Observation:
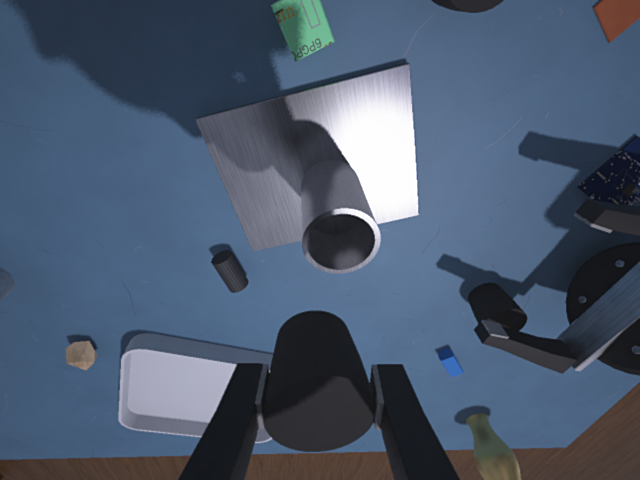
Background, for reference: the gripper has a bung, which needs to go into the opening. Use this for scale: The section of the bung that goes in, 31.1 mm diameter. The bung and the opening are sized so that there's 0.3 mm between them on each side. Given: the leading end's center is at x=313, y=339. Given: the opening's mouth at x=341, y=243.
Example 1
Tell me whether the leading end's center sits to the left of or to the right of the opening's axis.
Left

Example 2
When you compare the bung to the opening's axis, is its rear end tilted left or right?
Right

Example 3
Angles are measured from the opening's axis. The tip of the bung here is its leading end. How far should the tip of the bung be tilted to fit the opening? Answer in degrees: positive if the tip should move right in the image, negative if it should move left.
+3°

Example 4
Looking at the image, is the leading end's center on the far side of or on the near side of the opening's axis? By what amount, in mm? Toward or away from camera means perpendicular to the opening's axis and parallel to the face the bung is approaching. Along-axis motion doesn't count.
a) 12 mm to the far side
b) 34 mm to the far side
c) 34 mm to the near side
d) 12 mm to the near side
a

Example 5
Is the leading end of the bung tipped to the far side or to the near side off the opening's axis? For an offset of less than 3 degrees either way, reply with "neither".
Far side

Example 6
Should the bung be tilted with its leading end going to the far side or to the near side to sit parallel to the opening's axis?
Near side

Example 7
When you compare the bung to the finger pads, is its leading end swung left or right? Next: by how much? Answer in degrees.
Left, 5 degrees

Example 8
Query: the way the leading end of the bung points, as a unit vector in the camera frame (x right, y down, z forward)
[-0.09, -0.43, 0.90]

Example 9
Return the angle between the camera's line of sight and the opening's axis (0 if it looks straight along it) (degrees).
36 degrees

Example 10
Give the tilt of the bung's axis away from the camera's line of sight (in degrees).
43 degrees

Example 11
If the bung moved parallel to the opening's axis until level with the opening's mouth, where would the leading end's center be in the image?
x=310, y=267
